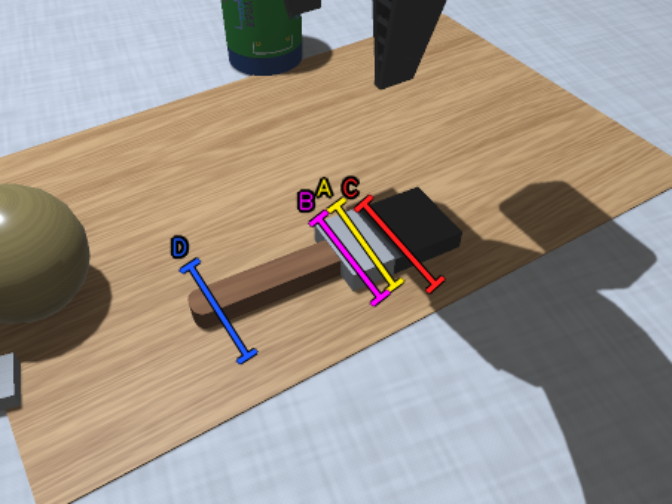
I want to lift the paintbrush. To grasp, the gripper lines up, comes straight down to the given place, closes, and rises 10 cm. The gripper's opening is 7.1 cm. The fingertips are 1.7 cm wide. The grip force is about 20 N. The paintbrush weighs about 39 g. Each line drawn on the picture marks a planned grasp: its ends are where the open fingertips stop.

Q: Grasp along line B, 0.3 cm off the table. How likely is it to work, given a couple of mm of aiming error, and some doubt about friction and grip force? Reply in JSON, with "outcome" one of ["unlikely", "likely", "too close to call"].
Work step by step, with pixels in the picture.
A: Open fingertips: [318, 218] and [380, 297]
Way in: clear.
The fingers overlap it by 1.0 cm from their tips.
Width at the pads: 4.4 cm
Once gripped, the pads press on it head-on.
Weight: about 39 g
Center of mass: [344, 252], 0.1 cm horizontally from the middle of where it's gripped
The pads can hold that.
Answer: {"outcome": "likely"}
